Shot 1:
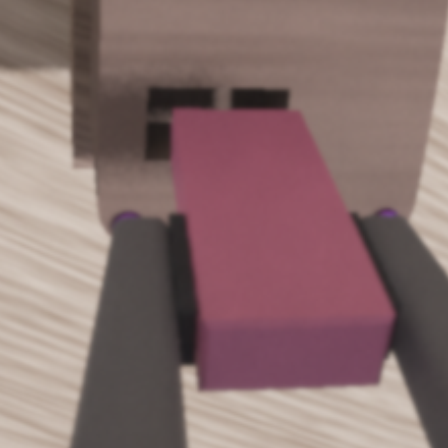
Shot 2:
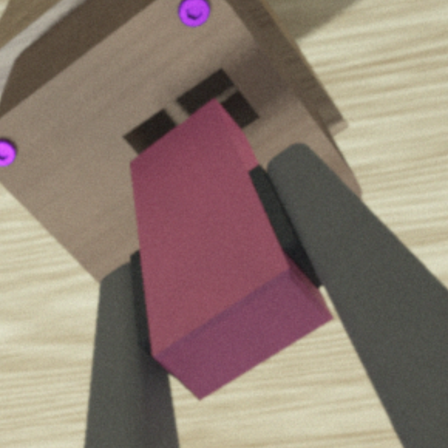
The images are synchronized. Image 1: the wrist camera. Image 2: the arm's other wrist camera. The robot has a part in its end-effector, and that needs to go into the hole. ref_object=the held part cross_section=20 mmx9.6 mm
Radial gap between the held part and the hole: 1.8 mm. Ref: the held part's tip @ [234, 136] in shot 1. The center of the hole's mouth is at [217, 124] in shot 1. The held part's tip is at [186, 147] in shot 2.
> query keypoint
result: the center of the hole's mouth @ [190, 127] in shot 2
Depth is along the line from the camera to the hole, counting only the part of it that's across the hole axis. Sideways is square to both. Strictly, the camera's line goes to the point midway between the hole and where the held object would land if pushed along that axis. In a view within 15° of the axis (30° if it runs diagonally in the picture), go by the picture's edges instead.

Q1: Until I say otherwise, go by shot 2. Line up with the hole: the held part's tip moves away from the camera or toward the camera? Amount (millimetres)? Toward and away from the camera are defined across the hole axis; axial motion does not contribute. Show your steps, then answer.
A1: Shot 2: tip at [186, 147], hole at [190, 127]
Shot 1: tip at [234, 136], hole at [217, 124]
Let g be the gap along the axis, d the offset away from shot 2's camera, and s the offset to the right in shot 2
s ≈ -1.4 mm
In shot 2 it looks 3.6 mm out along the axis: 0.44 g + 0.9 d + 0.01 s = 3.6
In shot 1 it looks 2.7 mm out along the axis: 0.43 g - 0.57 d - 0.7 s = 2.7
Solving: g = 5.7 mm, d = 1.2 mm
So: toward, 1.2 mm

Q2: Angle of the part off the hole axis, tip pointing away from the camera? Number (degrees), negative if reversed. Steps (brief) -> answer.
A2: If it were straight, the part would be seen about 28° from end-on
It's seen about 26° from end-on
Its tail end leans 28 - 26 = 2° toward the camera, so its tip points away from the camera
So: 2

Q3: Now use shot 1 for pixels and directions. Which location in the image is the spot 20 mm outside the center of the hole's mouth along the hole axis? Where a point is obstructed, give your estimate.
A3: [239, 180]

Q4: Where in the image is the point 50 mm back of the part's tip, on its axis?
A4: [287, 326]

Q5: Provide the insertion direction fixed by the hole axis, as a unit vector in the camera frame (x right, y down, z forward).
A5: [-0.06, -0.43, 0.90]

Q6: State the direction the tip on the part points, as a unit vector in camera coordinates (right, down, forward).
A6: [0.00, -0.43, 0.90]

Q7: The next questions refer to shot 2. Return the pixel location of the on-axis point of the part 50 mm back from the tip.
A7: [234, 311]

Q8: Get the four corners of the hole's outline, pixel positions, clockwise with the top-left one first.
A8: [121, 136], [221, 66], [260, 117], [161, 182]

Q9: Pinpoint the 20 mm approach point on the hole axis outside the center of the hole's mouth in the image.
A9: [199, 177]

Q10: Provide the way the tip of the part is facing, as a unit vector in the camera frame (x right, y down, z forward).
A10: [0.00, -0.43, 0.90]

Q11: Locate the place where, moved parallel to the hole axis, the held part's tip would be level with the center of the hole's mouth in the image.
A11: [184, 134]

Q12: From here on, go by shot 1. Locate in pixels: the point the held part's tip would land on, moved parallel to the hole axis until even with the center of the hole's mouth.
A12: [228, 122]
